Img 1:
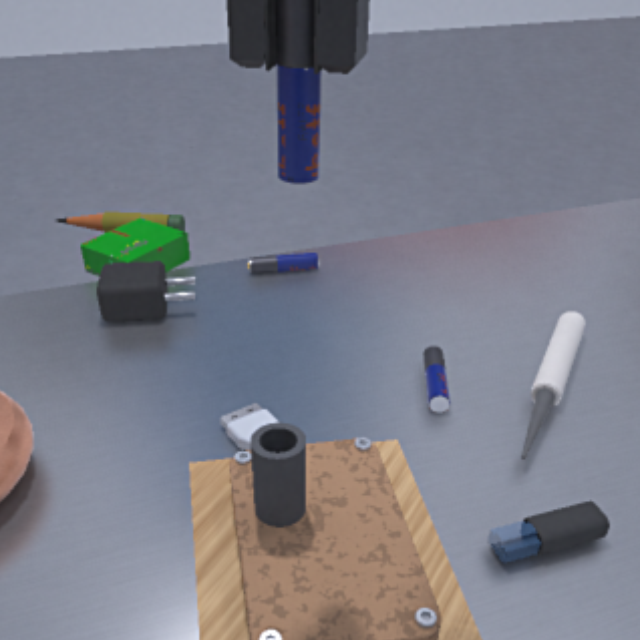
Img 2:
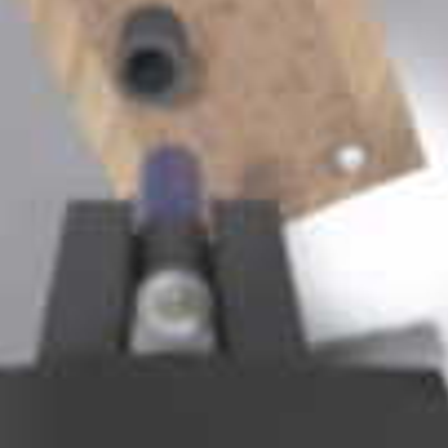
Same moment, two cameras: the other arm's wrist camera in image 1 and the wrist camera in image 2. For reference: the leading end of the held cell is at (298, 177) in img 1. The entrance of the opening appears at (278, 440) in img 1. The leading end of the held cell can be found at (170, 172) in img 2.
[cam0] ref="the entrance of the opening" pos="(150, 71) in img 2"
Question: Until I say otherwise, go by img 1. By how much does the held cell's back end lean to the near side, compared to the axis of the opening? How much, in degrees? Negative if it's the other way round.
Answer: 0.1
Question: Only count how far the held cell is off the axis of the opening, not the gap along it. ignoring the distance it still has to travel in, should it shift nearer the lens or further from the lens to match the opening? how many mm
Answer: nearer the lens, 7 mm
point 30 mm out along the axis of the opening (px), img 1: (275, 362)
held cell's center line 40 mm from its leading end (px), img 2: (173, 290)
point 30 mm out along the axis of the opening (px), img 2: (147, 114)
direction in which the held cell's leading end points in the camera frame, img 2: [-0.01, -0.43, 0.90]
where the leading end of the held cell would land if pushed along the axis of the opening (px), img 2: (171, 36)
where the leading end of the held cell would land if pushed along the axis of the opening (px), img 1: (299, 426)
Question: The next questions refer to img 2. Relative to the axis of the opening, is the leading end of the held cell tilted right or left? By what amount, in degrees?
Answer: left, 0.7°
